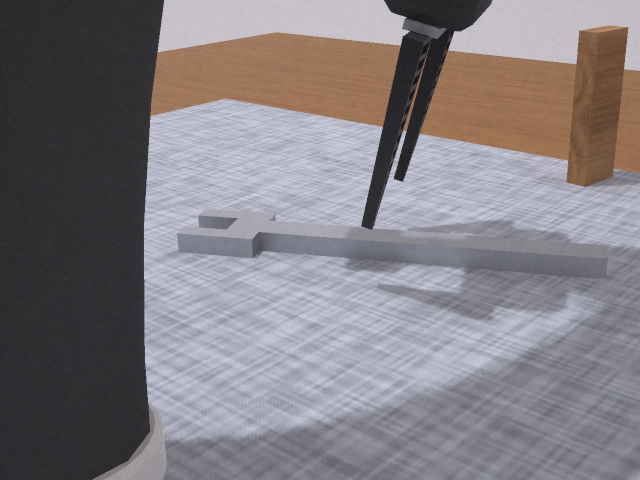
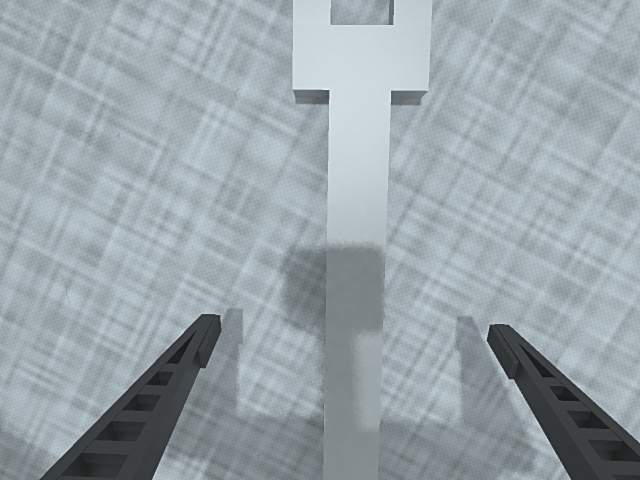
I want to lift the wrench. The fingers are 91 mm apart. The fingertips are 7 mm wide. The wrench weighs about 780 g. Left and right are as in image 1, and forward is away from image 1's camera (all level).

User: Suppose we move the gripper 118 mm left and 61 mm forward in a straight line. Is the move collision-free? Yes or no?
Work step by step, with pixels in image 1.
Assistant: Path of the gripper's tip: [384, 201] to [213, 176]
Height above the table: 38 mm to 38 mm
Nothing is in the way.
Answer: Yes
